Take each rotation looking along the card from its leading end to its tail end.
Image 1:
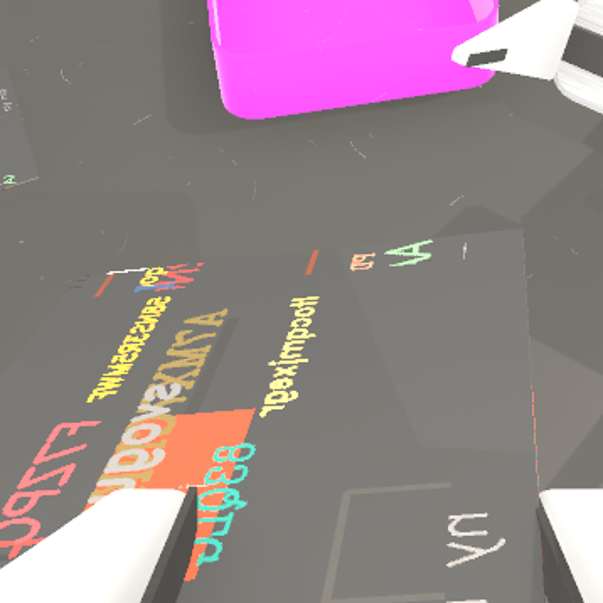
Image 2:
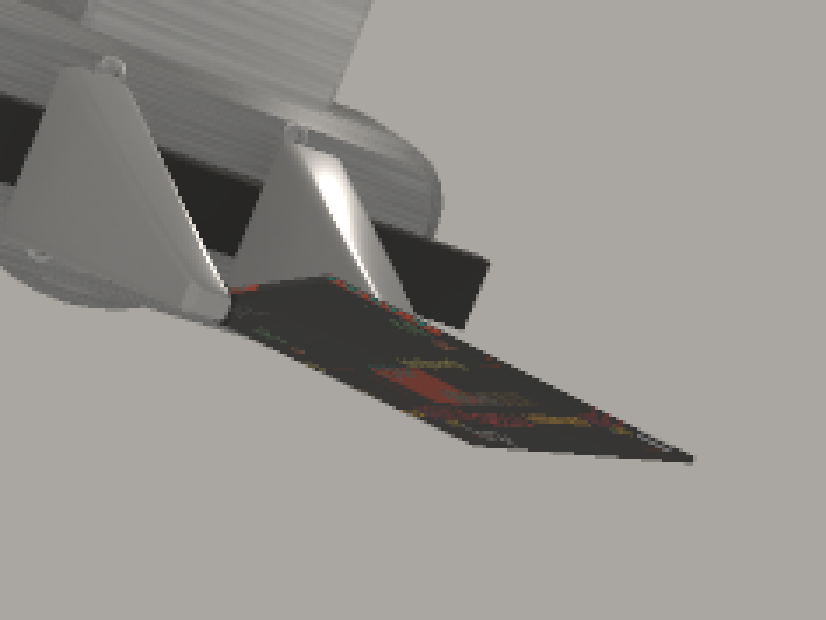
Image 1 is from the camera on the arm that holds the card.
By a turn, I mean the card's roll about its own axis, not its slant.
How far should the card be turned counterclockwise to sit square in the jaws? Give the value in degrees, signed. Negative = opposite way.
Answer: 9
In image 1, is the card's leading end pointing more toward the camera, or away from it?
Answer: Away
